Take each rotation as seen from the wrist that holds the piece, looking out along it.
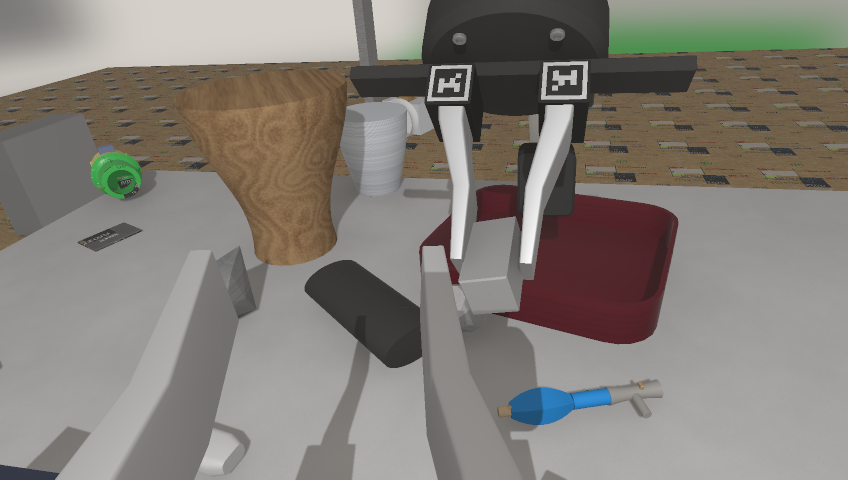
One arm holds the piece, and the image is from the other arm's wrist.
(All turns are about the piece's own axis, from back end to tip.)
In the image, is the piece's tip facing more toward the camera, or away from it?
toward
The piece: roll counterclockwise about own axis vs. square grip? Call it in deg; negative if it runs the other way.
-14
